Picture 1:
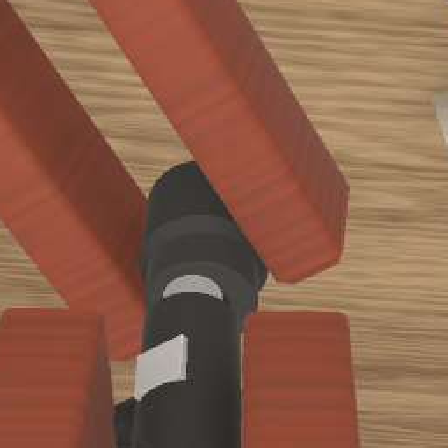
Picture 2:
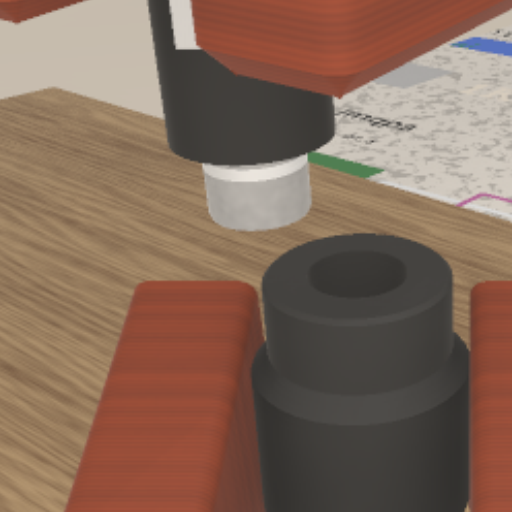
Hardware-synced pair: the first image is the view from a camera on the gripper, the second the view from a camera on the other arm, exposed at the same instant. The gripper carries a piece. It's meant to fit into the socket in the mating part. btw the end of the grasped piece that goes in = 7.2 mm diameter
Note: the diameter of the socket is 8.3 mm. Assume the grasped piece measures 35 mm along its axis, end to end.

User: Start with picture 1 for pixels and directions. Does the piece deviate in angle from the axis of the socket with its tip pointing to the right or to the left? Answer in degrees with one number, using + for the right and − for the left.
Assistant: -2

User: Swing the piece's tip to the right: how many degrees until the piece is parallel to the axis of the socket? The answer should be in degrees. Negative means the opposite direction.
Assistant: +2

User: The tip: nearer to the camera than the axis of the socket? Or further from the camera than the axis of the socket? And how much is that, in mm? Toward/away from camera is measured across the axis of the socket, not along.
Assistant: Nearer, 10.9 mm
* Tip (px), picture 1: (192, 295)
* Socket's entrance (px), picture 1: (200, 306)
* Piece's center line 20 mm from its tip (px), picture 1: (188, 419)
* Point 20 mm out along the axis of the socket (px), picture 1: (192, 416)
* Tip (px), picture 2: (260, 210)
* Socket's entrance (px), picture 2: (357, 273)
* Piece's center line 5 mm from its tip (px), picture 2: (253, 144)
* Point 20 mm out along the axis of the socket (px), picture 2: (346, 35)
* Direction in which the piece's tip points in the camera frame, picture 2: [0.02, 0.89, 0.45]
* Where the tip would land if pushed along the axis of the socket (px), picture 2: (271, 331)
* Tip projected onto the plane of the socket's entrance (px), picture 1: (197, 244)
